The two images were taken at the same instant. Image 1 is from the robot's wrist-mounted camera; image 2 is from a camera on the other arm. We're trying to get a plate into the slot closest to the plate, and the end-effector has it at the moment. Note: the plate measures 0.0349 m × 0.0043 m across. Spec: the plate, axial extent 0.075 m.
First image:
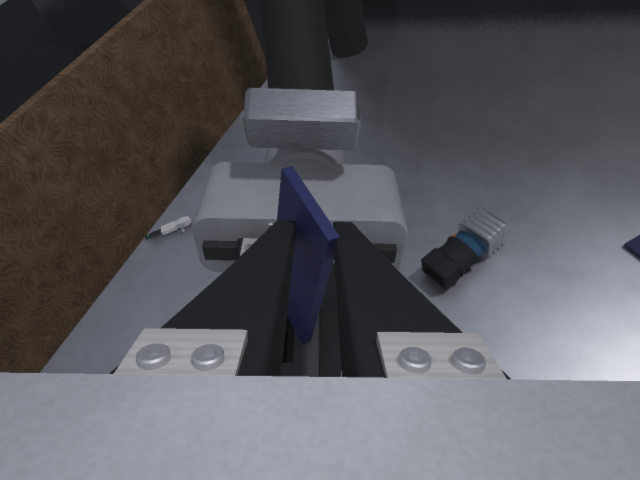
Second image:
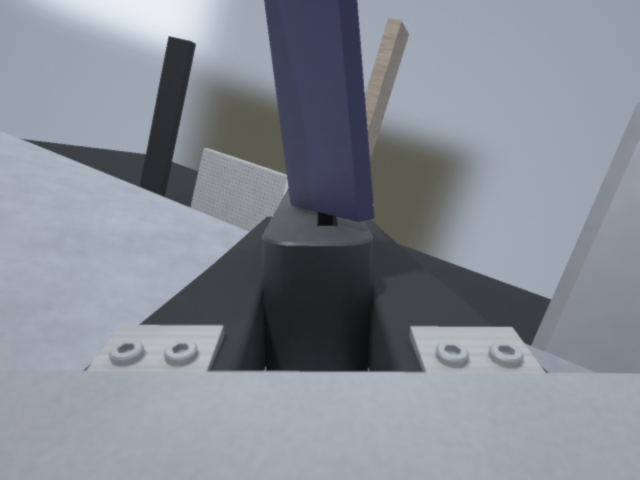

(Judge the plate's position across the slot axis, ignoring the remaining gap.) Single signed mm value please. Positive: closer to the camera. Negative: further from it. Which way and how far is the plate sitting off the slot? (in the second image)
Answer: 7
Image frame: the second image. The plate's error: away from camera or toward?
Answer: Toward the camera.
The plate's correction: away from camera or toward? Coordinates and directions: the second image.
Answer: Away from the camera.
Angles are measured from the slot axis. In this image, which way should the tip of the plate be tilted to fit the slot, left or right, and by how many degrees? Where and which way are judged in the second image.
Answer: Left, 7 degrees
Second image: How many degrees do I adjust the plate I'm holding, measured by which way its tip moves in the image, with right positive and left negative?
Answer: -7°
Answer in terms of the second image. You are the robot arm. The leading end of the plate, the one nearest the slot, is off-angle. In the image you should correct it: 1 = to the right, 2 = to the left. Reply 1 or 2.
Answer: 2
